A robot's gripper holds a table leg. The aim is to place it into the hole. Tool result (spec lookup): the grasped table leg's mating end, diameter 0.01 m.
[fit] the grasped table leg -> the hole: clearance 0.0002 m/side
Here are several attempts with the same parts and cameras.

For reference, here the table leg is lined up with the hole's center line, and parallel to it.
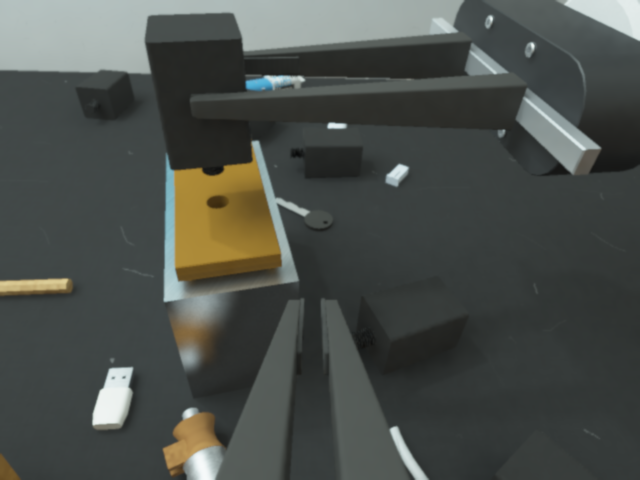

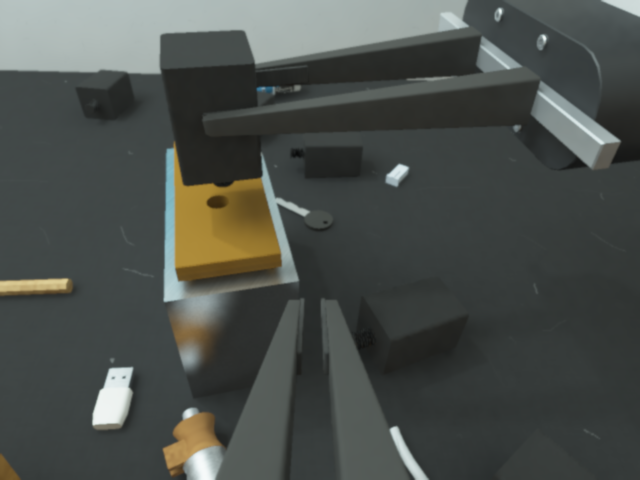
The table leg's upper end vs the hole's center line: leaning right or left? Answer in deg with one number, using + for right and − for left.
-0.3
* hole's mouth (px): [217, 201]
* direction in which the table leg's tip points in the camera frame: [-0.04, 0.71, 0.70]
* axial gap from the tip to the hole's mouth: 11.1 mm

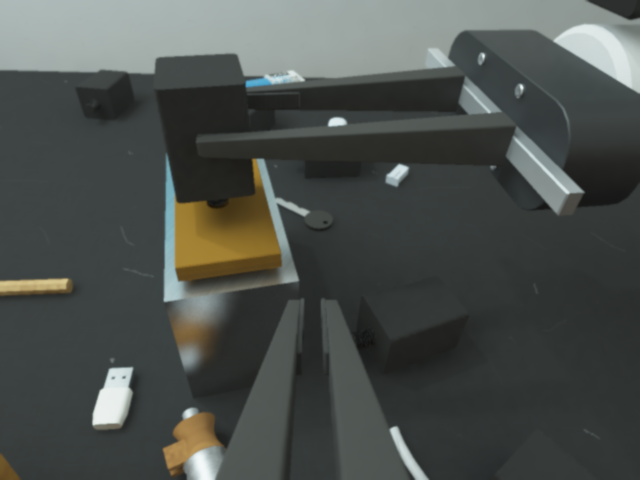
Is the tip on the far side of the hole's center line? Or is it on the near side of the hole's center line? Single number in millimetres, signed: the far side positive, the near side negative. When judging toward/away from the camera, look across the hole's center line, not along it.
-1.9
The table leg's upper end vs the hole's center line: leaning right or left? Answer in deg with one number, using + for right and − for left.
0.0
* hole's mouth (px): [217, 201]
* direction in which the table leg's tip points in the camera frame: [-0.03, 0.75, 0.66]
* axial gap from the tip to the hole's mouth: 2.7 mm
